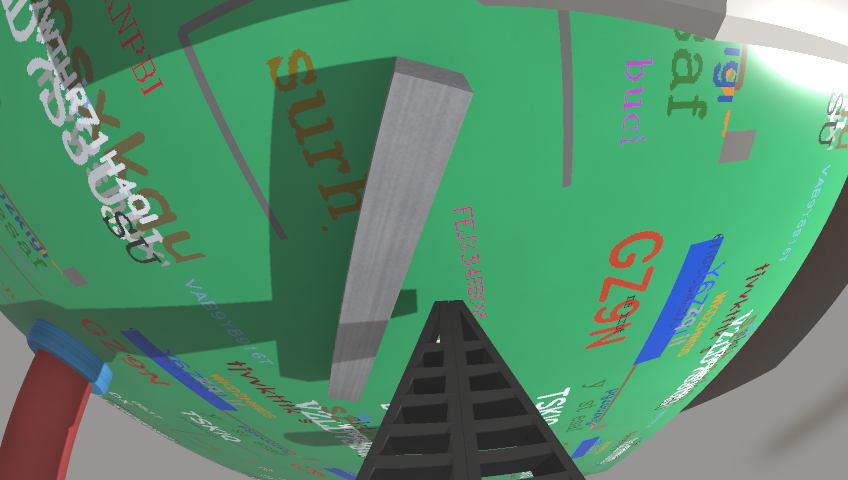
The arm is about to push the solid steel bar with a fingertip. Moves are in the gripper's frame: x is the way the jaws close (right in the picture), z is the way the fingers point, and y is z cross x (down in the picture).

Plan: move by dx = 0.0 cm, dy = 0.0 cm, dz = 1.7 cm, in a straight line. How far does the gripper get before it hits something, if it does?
About 1.0 cm
